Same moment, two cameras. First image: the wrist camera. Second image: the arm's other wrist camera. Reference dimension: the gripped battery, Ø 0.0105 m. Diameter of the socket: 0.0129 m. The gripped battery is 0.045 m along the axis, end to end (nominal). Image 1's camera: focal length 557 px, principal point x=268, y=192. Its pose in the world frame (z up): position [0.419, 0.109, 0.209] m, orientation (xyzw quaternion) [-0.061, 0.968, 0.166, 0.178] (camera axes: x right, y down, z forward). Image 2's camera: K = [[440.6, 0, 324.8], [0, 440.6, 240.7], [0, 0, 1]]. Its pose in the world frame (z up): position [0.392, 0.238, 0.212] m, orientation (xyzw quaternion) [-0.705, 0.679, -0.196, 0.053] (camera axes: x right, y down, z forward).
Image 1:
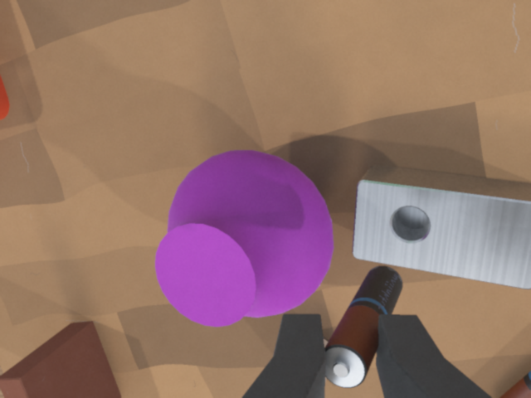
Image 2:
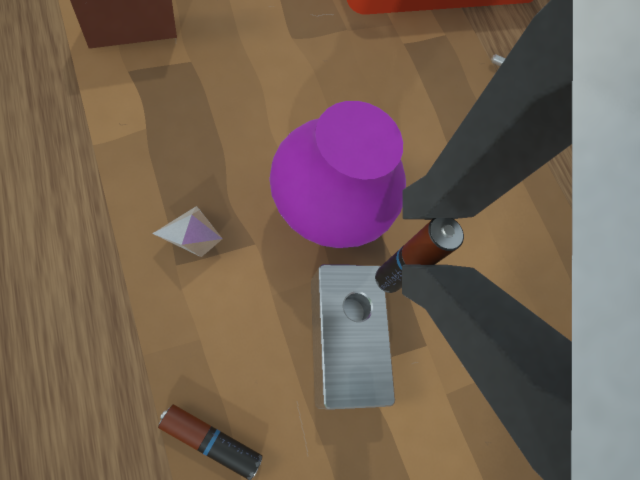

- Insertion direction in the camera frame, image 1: [0.37, -0.30, 0.88]
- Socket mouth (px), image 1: x=409, y=224
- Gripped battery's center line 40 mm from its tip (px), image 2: x=440, y=237
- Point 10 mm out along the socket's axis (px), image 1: x=405, y=235
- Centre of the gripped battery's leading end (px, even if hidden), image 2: x=388, y=279
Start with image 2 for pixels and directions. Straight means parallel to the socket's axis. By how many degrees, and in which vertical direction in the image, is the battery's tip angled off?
2° down
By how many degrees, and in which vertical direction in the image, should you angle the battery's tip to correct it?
2° up
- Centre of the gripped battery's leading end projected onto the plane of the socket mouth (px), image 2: x=355, y=304
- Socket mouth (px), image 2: x=357, y=306
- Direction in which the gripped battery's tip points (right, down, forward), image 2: [-0.23, 0.36, 0.90]
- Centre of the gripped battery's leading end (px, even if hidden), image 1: x=384, y=282
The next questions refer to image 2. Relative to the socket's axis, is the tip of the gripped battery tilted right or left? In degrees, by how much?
Left, 1°
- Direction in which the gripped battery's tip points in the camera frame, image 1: [0.39, -0.27, 0.88]
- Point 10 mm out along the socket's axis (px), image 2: x=364, y=301
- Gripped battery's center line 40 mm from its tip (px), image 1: x=347, y=357
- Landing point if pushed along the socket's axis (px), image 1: x=407, y=226
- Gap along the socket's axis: 44.3 mm
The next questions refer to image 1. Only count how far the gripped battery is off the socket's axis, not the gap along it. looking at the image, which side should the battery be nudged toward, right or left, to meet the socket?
right
